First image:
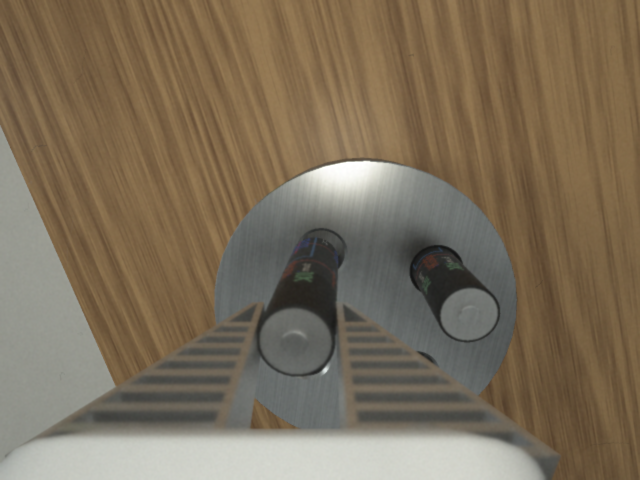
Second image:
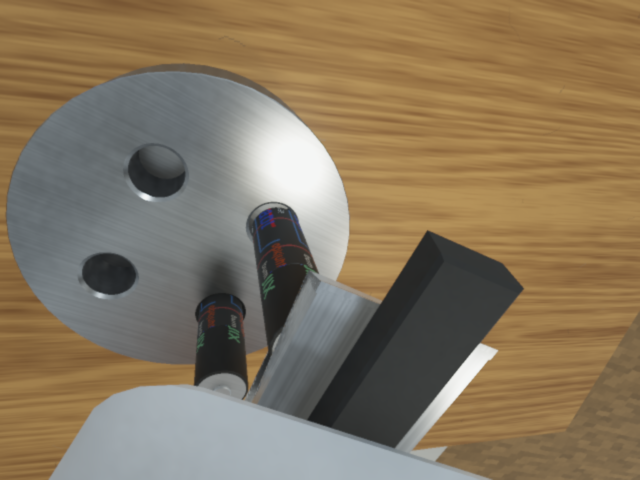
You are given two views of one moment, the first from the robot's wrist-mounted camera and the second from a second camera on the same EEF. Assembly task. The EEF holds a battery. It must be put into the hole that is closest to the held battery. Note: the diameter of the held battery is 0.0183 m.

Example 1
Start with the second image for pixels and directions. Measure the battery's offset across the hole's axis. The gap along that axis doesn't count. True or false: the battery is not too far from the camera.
True
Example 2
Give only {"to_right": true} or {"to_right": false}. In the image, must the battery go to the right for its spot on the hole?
{"to_right": false}
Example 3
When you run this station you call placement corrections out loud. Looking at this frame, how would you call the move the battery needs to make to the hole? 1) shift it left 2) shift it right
1
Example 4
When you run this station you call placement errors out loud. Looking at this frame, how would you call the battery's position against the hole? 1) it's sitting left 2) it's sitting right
2
